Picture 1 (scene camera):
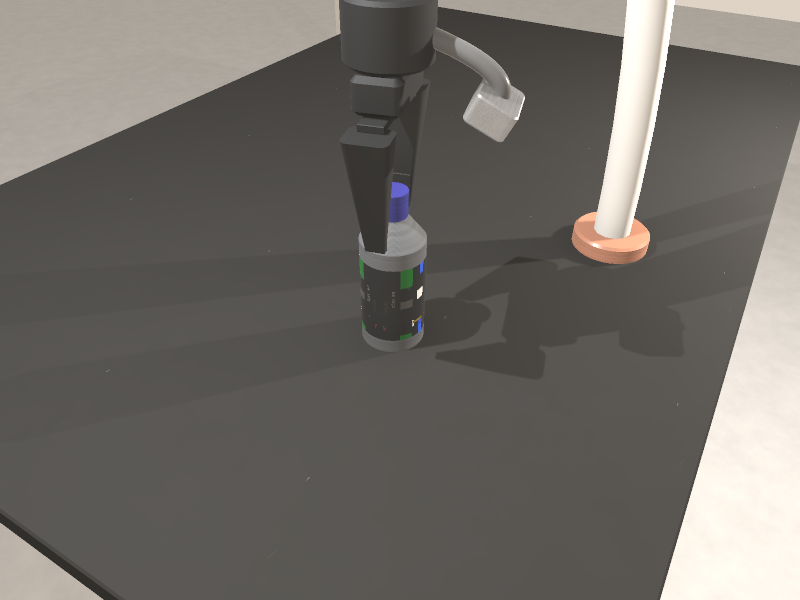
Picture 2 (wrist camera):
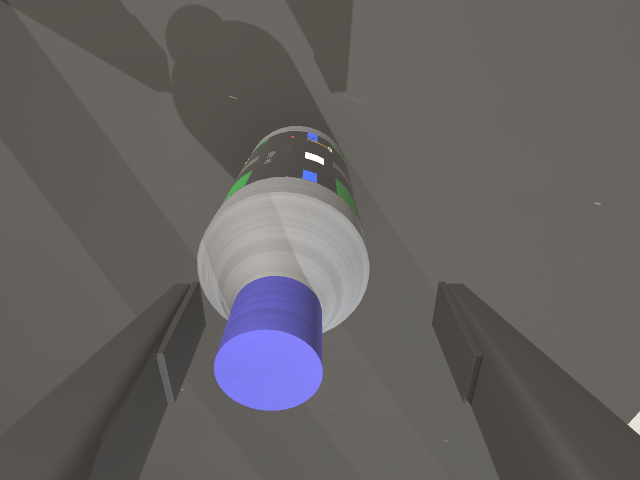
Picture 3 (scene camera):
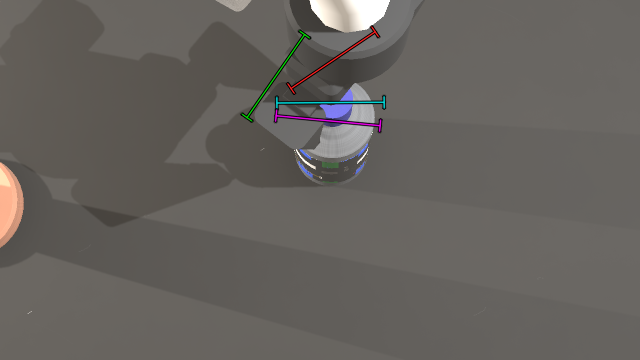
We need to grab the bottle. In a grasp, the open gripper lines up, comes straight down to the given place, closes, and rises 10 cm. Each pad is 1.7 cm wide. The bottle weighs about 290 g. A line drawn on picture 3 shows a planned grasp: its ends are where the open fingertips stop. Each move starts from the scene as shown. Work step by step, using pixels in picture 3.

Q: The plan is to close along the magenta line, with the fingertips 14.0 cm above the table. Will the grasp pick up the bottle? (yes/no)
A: Open fingertips: [276, 115] and [380, 125]
Way in: clear.
The fingers overlap it by 2.4 cm from their tips.
Width at the pads: 2.7 cm
Once gripped, the pads press on it about 10° from head-on.
Weight: about 290 g
Center of mass: [331, 131], 0.9 cm horizontally from the middle of where it's gripped
The pads can hold that.
Answer: yes

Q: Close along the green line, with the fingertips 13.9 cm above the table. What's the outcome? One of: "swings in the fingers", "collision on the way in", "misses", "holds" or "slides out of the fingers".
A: Open fingertips: [246, 117] and [304, 34]
Way in: clear.
Between the pads: nothing. They close 2.5 cm to the side of it.
Answer: misses

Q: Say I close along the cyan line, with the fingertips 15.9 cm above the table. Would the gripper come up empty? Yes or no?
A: Open fingertips: [276, 103] and [384, 102]
Way in: clear.
The fingers overlap it by 0.5 cm from their tips.
Width at the pads: 2.7 cm
Once gripped, the pads press on it head-on.
Weight: about 290 g
Center of mass: [331, 131], 0.1 cm horizontally from the middle of where it's gripped
The pads can hold that.
Answer: No
